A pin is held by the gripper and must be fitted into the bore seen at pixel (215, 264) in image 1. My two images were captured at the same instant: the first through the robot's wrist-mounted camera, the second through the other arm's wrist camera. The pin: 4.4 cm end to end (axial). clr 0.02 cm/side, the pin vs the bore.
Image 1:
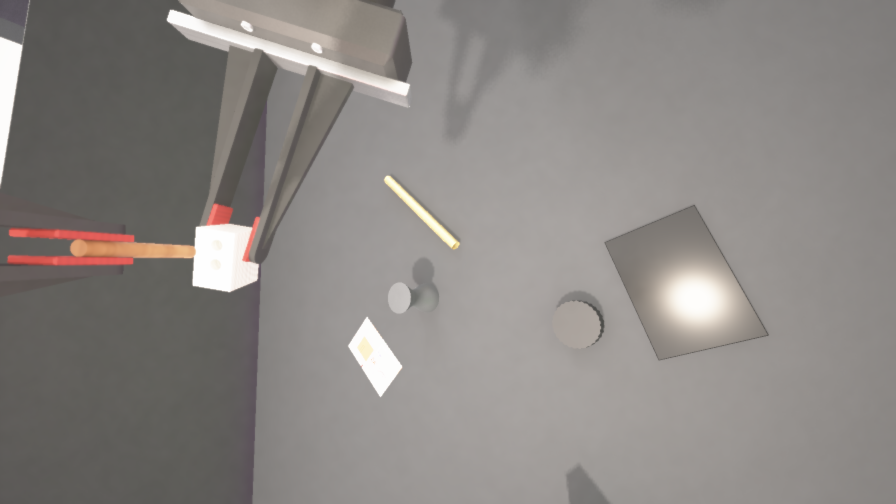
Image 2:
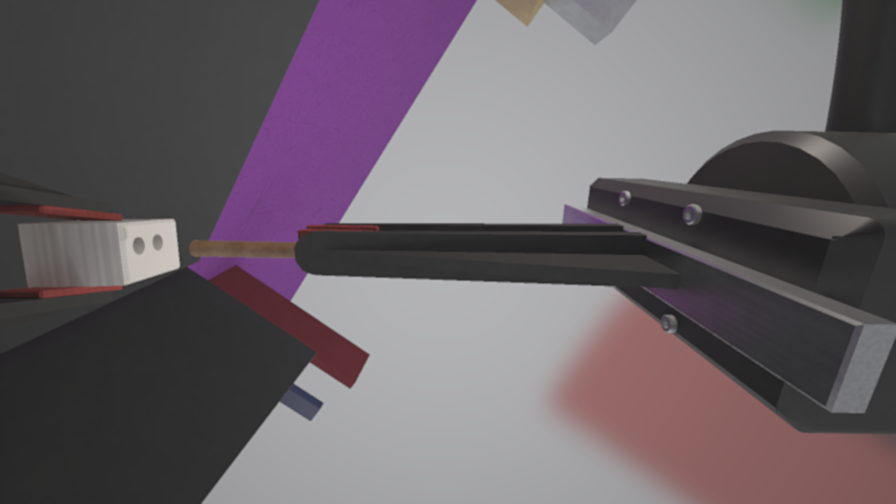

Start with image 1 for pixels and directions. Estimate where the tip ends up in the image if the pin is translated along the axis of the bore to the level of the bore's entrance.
(214, 247)
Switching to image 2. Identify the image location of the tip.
(195, 248)
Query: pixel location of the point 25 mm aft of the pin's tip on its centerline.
(276, 249)
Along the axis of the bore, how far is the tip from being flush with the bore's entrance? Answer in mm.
14.5 mm
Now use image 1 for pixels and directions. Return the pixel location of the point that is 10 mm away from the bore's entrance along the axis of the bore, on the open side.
(200, 269)
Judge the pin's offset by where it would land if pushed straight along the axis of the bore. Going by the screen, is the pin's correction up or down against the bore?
The correction is down on the screen.
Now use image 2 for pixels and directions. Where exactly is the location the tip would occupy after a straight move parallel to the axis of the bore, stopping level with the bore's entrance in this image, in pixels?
(141, 249)
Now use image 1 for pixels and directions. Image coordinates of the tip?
(190, 251)
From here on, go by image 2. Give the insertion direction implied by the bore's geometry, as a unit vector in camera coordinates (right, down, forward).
[-0.98, 0.02, -0.18]
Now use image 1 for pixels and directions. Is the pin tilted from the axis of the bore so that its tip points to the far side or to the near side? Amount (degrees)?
Far side, 3°
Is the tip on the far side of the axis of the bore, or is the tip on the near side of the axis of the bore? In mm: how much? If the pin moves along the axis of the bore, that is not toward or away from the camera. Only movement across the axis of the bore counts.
Near side, 2.1 mm
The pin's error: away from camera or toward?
Toward the camera.
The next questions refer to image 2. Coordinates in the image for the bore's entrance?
(157, 242)
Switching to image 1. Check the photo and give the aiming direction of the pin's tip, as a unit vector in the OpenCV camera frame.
[0.02, 0.02, 1.00]
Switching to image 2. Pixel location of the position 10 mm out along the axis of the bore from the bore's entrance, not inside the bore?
(192, 241)
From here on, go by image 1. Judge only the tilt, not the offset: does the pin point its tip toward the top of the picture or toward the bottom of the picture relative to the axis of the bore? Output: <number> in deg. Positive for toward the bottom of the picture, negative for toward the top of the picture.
10
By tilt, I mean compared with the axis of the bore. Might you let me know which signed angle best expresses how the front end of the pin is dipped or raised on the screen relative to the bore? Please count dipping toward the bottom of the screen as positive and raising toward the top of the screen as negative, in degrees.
+10°
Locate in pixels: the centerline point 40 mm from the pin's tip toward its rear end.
(92, 248)
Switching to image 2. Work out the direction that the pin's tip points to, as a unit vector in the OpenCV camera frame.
[-1.00, -0.02, -0.01]
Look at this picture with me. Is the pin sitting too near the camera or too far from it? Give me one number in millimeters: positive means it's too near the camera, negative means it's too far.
+7.9 mm
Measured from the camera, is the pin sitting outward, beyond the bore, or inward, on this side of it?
Inward
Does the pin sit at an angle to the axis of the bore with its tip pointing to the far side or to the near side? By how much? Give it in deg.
Far side, 10°
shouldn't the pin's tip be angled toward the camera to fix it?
yes
